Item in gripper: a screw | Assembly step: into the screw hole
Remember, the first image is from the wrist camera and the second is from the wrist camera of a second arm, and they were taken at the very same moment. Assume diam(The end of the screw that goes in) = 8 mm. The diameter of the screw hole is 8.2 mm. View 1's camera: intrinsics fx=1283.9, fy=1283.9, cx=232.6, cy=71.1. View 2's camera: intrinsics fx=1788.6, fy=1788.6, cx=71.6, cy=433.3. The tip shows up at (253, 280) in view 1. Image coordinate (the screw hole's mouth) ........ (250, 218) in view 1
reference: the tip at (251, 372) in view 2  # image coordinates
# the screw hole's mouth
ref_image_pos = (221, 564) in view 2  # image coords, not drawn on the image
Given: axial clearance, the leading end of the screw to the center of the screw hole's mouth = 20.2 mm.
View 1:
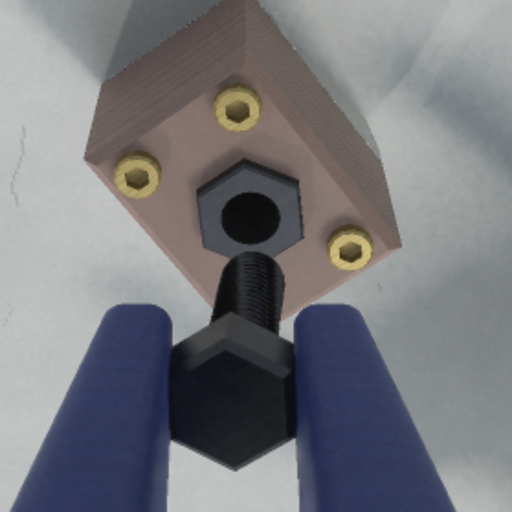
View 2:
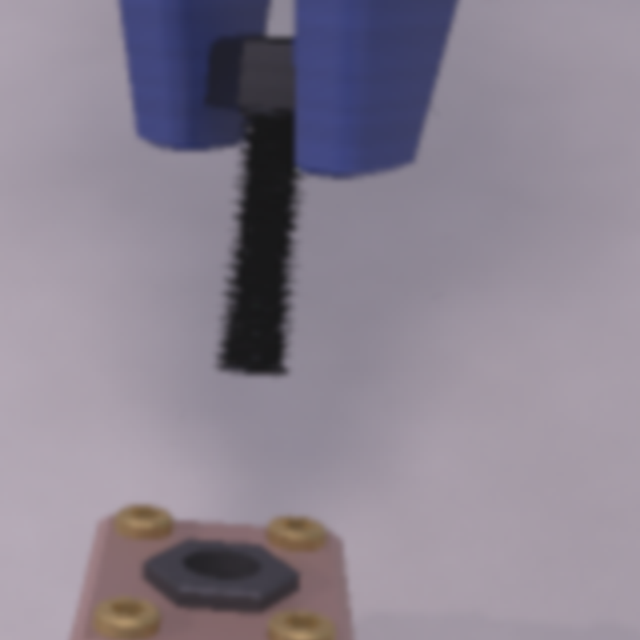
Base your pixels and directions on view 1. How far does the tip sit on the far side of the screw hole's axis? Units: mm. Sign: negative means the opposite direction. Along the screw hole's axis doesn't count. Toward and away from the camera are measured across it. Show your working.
View 1: tip at (253, 280), screw hole at (250, 218)
View 2: tip at (251, 372), screw hole at (221, 564)
Let g be the gap along the axis, d the offset away from view 1's camera, and s the offset to the right in view 1
s ≈ 0.1 mm
In view 1 it looks 7.5 mm out along the axis: 0.48 g + 0.88 d = 7.5
In view 2 it looks 19.5 mm out along the axis: 0.93 g - 0.31 d - 0.21 s = 19.5
Solving: g = 20.2 mm, d = -2.5 mm
So: -2.5

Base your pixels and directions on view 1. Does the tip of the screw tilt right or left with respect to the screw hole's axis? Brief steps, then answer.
Tip at (253, 280)
30 mm back along its center line: (232, 395)
If it were straight, that would be at (257, 438)
The difference has a component of 24.1 px left
At about 10.01 px/mm, that's 24.1 / 10.01 = 2.4 mm
Its rear end leans asin(2.4 / 30) = 5° that way, so its tip points right
So: right

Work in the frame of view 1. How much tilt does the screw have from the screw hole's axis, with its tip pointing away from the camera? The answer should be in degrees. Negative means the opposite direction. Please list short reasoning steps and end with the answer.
Tip at (253, 280)
30 mm back along its center line: (232, 395)
If it were straight, that would be at (257, 438)
The difference has a component of 39.9 px closer to the camera
At about 8.24 px/mm, that's 39.9 / 8.24 = 4.8 mm
Its rear end leans asin(4.8 / 30) = 9° that way, so its tip points farther from the camera
So: +9
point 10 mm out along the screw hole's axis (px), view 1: (251, 255)
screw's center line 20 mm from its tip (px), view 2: (270, 172)
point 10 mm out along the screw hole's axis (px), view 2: (228, 472)
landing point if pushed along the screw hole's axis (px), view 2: (237, 558)
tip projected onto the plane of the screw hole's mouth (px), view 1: (250, 201)
